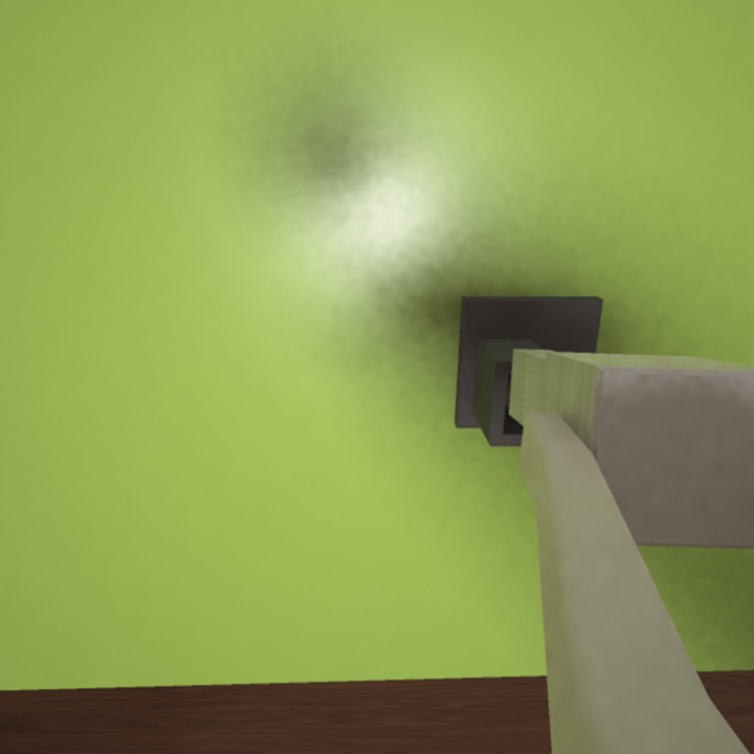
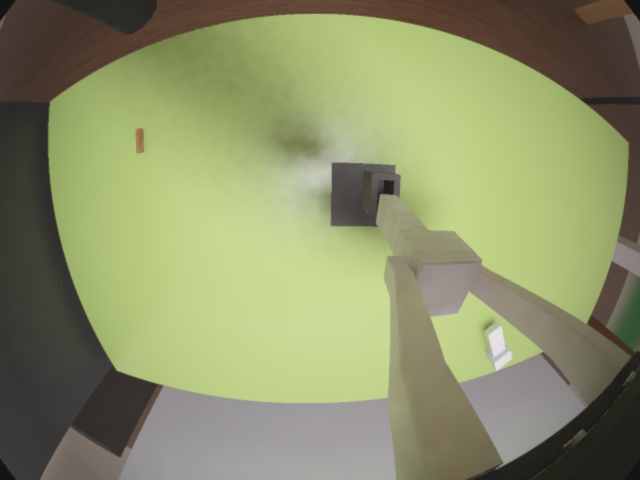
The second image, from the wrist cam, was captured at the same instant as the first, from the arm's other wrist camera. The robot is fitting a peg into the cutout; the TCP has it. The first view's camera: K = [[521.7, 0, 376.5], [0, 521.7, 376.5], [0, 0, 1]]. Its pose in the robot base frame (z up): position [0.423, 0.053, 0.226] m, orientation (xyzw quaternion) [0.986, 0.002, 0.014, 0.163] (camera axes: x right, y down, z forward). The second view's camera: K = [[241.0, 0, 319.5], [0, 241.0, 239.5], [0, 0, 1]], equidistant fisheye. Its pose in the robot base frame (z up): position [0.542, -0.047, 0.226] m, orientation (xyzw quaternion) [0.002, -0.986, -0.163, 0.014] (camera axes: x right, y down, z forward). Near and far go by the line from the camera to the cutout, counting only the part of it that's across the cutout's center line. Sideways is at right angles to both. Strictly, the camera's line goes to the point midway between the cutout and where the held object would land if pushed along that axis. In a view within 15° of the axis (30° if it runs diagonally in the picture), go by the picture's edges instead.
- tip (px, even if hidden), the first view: (527, 381)
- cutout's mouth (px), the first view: (522, 405)
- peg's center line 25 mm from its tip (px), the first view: (549, 393)
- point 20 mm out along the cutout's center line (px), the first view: (539, 426)
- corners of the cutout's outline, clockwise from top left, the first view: (508, 374), (543, 374), (536, 434), (502, 434)
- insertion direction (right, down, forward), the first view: [-0.03, -0.32, 0.95]
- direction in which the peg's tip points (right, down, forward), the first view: [0.00, -0.14, 0.99]
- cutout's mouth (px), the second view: (385, 195)
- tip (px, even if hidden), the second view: (385, 208)
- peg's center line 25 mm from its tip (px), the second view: (395, 222)
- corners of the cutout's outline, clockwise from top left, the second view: (378, 179), (394, 180), (392, 210), (376, 210)
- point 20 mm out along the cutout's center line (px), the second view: (393, 199)
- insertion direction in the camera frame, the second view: [-0.03, -0.32, 0.95]
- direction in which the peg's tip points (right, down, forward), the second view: [-0.05, -0.49, 0.87]
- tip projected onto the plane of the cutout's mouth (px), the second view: (384, 208)
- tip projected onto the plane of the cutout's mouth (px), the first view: (526, 379)
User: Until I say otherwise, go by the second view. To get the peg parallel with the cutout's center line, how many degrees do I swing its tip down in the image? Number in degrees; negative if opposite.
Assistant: 9
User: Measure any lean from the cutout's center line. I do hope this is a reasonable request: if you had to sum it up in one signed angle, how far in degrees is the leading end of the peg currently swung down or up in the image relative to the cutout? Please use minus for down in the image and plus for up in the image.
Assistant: +9°
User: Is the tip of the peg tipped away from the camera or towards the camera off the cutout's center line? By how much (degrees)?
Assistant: 6° towards
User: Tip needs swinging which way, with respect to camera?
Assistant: Away from the camera.
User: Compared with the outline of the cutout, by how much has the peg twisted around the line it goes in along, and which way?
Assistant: Clockwise, 2°.
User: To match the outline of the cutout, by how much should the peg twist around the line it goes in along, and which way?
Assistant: Anticlockwise, 2°.
